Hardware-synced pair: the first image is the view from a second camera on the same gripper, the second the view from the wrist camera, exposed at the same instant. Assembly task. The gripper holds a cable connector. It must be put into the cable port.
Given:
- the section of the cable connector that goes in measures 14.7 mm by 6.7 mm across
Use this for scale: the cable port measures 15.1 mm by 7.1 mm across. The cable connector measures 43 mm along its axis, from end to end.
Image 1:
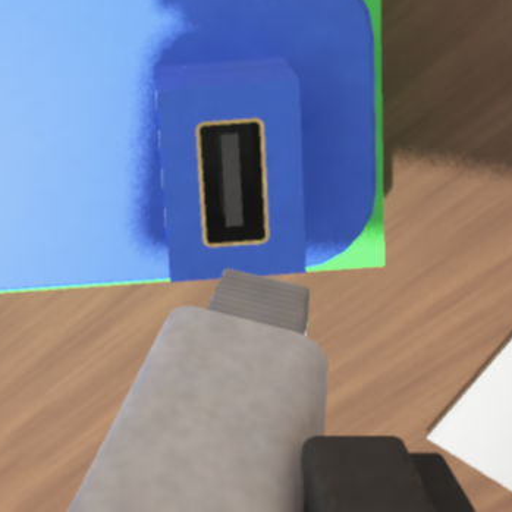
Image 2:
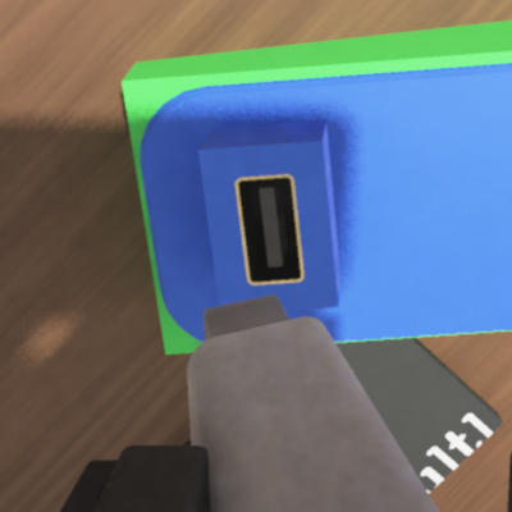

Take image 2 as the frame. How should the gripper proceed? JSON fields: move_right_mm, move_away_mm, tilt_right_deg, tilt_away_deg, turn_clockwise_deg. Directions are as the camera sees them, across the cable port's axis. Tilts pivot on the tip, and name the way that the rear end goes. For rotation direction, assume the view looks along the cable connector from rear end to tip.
{"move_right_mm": -1.3, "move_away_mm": 1.1, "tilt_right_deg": -20, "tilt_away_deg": 10, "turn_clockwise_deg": -4}

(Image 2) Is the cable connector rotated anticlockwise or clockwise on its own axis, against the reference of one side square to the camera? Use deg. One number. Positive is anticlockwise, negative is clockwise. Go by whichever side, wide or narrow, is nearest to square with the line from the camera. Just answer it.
-15
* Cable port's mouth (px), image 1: [232, 183]
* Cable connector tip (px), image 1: [263, 355]
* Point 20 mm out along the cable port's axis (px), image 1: [262, 282]
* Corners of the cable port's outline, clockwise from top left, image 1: [199, 125], [259, 121], [265, 239], [206, 244]
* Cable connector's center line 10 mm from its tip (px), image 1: [232, 456]
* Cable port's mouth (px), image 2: [270, 230]
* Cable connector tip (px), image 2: [243, 374]
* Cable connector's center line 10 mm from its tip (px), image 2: [270, 451]
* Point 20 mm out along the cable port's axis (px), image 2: [244, 321]
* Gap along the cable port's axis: 28.9 mm
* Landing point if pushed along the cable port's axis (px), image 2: [281, 225]
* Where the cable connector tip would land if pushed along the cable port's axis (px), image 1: [220, 189]
